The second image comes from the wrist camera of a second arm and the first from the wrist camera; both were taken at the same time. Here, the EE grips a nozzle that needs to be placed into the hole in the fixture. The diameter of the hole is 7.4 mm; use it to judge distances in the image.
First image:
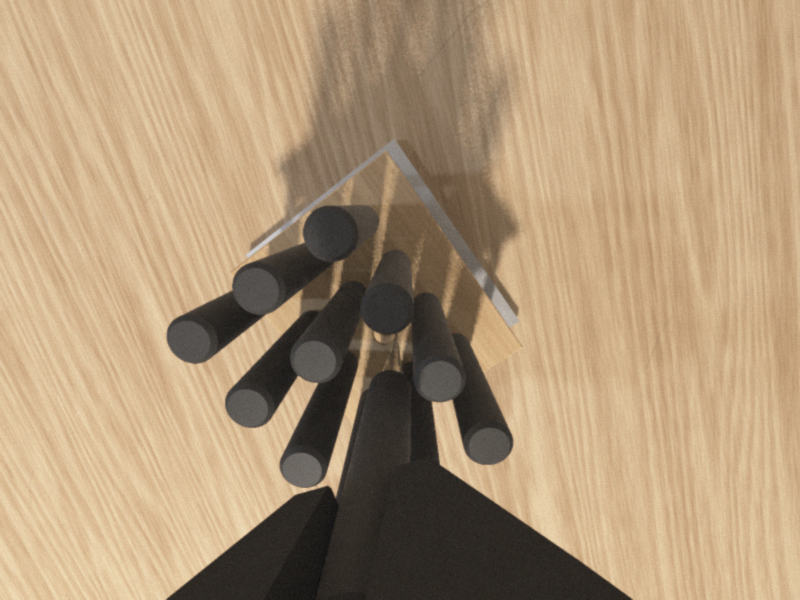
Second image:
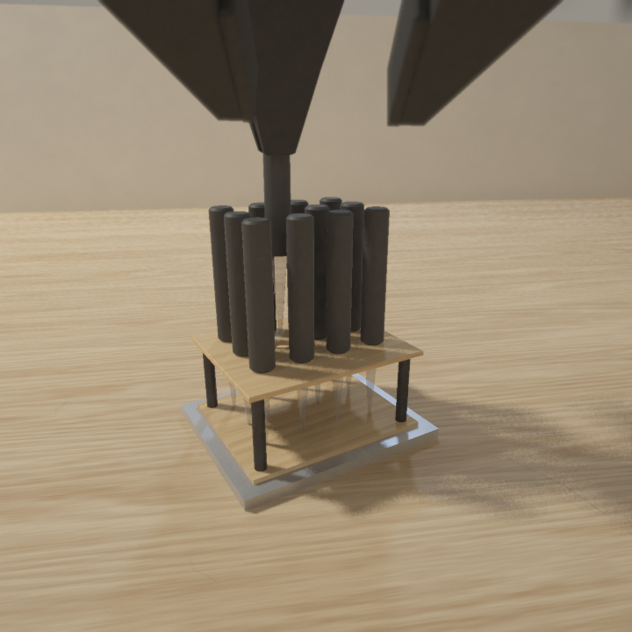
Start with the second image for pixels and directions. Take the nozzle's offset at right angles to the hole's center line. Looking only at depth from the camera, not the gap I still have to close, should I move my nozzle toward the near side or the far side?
Toward the far side.

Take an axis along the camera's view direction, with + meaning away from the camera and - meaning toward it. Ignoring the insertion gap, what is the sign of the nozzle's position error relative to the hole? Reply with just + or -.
-

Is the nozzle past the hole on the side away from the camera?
No

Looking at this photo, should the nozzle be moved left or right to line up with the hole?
It should be moved right.
